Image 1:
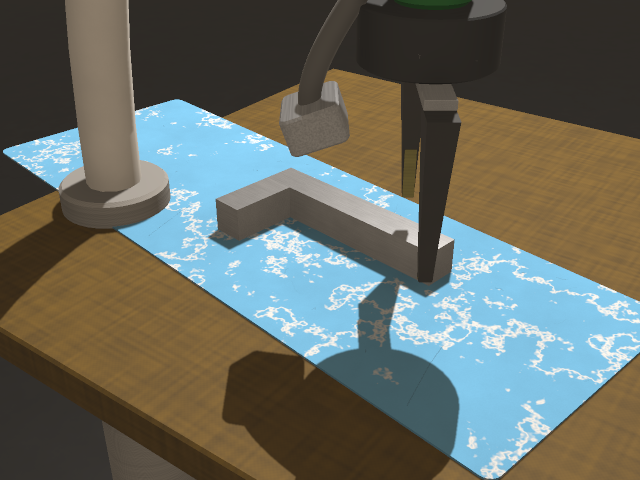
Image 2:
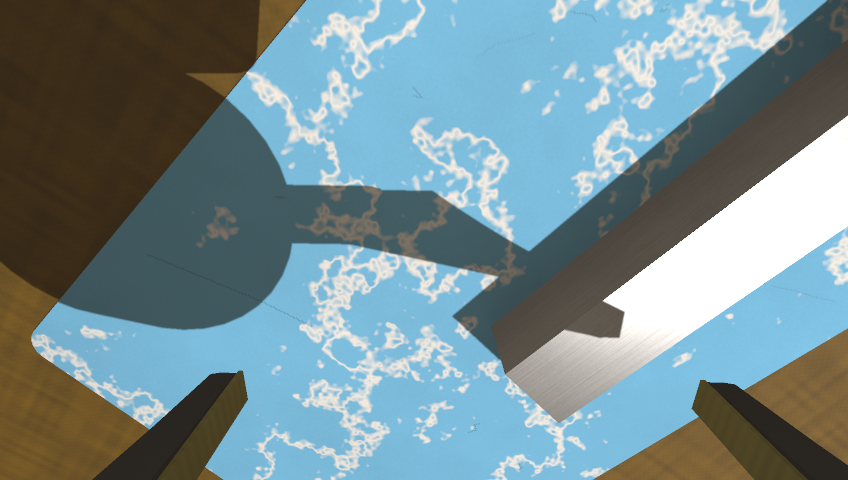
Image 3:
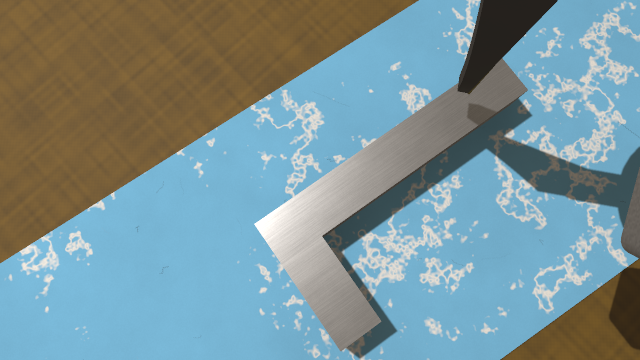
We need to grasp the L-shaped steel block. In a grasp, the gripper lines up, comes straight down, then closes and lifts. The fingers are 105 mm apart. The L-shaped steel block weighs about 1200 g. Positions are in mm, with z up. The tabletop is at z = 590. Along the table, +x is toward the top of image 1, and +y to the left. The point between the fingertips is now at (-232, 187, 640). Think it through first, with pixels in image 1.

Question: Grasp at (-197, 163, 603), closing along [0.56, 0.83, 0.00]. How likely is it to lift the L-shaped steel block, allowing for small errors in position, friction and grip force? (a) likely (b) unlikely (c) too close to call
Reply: Open fingertips: (377, 234) and (508, 276)
Their height above the table: 13 mm
Way in: a finger hits the L-shaped steel block at (374, 219).
Answer: b
